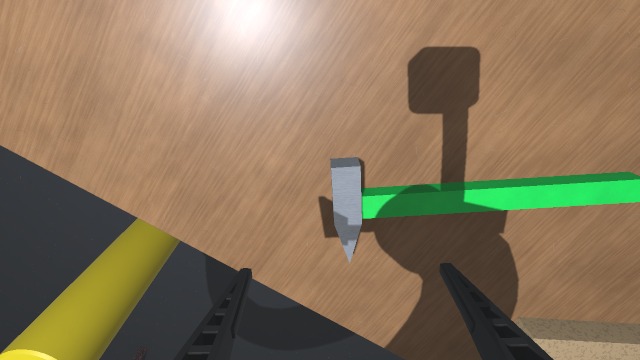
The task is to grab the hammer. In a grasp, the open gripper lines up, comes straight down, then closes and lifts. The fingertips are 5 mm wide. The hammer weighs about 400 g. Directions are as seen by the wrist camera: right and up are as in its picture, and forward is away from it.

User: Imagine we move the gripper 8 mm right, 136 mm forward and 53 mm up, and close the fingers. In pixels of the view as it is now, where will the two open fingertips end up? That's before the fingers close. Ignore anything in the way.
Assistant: [292, 168] and [394, 165]

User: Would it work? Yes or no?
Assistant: Yes

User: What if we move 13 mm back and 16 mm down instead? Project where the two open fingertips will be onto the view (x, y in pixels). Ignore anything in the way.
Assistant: [246, 316] and [449, 311]

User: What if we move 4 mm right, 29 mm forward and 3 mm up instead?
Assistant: [269, 252] and [428, 248]

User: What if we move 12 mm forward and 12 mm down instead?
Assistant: [257, 289] and [432, 284]

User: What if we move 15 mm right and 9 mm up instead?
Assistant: [284, 254] and [472, 249]

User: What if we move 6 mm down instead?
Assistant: [251, 286] and [438, 281]

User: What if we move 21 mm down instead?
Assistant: [252, 317] and [439, 313]

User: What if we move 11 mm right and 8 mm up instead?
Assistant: [276, 255] and [463, 250]

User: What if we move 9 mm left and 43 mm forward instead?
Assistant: [251, 253] and [399, 249]
